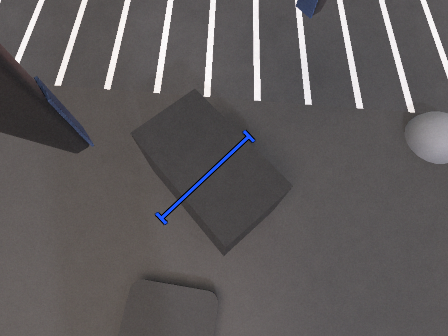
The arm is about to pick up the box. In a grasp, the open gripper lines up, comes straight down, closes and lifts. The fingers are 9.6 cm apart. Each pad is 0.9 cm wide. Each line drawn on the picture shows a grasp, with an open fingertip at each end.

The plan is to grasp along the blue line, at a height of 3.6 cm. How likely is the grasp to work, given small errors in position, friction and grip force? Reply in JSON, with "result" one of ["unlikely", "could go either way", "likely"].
{"result": "likely"}
